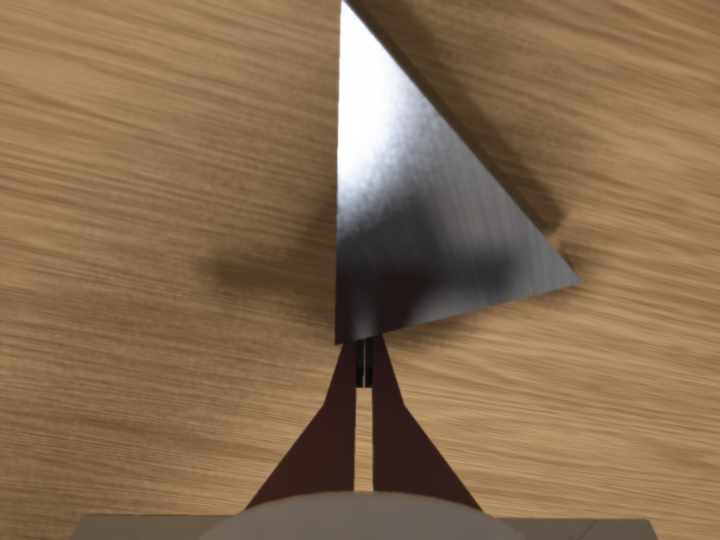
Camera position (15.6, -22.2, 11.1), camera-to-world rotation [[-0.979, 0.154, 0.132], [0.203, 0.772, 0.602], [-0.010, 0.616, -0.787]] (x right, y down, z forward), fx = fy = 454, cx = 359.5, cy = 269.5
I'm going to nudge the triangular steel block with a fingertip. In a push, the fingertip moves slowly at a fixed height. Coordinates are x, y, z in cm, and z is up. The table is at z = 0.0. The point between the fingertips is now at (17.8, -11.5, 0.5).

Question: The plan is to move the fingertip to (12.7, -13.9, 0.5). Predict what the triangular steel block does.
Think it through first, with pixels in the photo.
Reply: The push goes from (364, 332) to (521, 248).
In the photo, it goes mostly right.
The center of mass is at (420, 215). Projected to the push's height, it's at (418, 202).
The push's line passes below the center of mass.
Pushing right, below the center of mass, turns it counterclockwise.
Answer: It slides, and turns counterclockwise by about 10° (seen from above).
